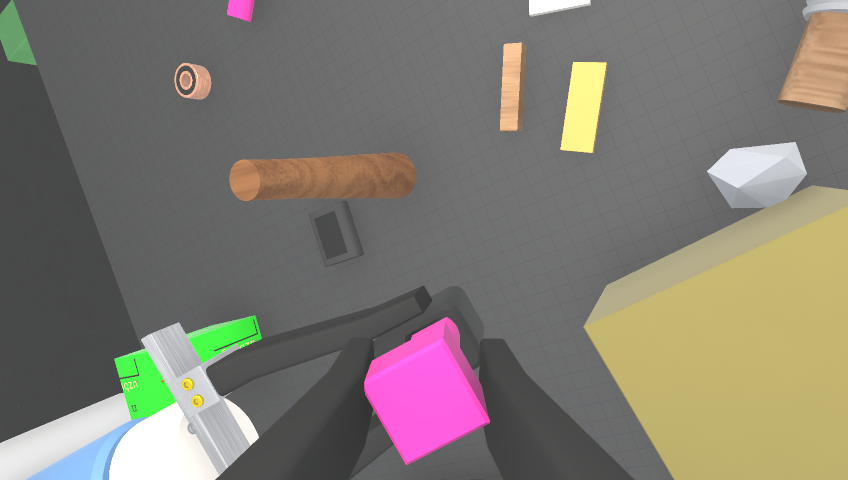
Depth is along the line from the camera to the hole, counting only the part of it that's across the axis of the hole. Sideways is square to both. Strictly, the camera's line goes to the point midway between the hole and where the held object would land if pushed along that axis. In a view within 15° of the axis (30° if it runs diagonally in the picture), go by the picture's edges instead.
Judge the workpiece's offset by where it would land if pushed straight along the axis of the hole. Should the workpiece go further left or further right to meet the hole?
left

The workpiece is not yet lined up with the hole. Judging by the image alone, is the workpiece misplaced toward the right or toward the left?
Toward the right

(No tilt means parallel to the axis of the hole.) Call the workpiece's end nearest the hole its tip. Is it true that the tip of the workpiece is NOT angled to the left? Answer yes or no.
no

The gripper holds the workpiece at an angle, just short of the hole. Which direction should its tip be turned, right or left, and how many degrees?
Right, 3 degrees

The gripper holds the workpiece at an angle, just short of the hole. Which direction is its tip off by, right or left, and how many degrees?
Left, 3 degrees

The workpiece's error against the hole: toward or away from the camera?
Toward

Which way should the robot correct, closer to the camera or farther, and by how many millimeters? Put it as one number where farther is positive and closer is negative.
+2.7 mm

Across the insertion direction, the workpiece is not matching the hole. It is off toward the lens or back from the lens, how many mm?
Toward the lens, 2.7 mm.
